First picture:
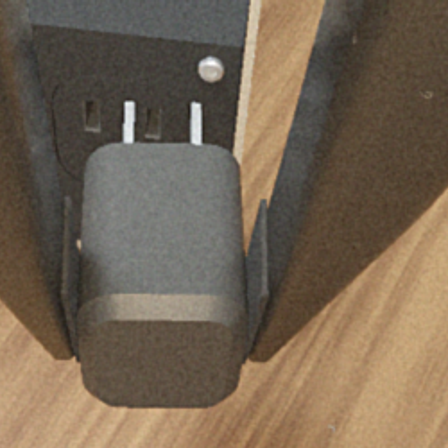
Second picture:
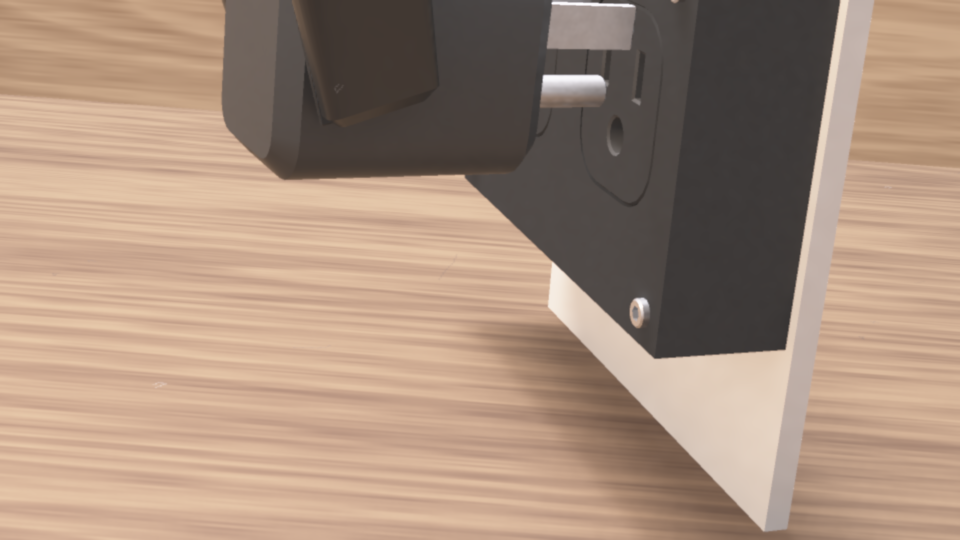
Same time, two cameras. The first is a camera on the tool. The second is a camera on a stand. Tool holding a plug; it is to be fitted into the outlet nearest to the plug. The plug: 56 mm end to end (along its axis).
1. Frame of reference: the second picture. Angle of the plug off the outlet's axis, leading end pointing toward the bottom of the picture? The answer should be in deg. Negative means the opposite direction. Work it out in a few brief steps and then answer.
Leading end at x=605, y=53
50 mm back along its center line: x=289, y=48
If it were straight, that would be at x=275, y=51
The difference has a component of 1.5 px toward the top of the picture
At about 7.38 px/mm, that's 1.5 / 7.38 = 0.2 mm
Its tail end leans asin(0.2 / 50) = 0° that way
Answer: 0
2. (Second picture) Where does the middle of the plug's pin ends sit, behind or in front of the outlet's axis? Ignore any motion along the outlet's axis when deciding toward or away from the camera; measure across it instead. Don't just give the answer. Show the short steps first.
The second picture: leading end at x=605, y=53, outlet at x=618, y=99
The first picture: leading end at x=161, y=135, outlet at x=122, y=138
Let g be the gap along the axis, d the offset away from the second picture's camera, and s the offset downward in the second picture
s ≈ -7.2 mm
In the second picture it looks 2.0 mm out along the axis: 0.91 g + 0.41 d + 0.01 s = 2.0
In the first picture it looks 7.5 mm across the axis (right is positive): -0.92 d + 0.39 s = 7.5
Solving: g = 7.3 mm, d = -11.2 mm
Answer: In front
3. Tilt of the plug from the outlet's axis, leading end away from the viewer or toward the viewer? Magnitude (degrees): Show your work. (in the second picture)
If it were straight, the plug would be seen about 66° from end-on
It's seen about 58° from end-on
Its tail end leans 66 - 58 = 8° toward the viewer, so its leading end points away from the viewer
Answer: 8° away
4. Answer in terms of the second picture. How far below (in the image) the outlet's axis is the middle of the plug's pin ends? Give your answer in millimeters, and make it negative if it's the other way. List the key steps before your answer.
Leading end at x=605, y=53, outlet at x=618, y=99
Gap along the axis ≈ 7.3 mm
Pushed straight in, it lands at x=649, y=53
Its miss has a component of 46.3 px toward the top of the picture
Scale that way ≈ 6.45 px/mm
Offset = 46.3 / 6.45 = 7.2 mm
Answer: -7.2
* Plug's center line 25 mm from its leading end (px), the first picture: x=161, y=230
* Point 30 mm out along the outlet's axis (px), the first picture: x=97, y=249
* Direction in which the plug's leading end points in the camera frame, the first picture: [0.00, -0.86, 0.51]
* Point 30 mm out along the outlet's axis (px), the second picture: x=439, y=100
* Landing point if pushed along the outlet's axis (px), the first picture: x=167, y=108
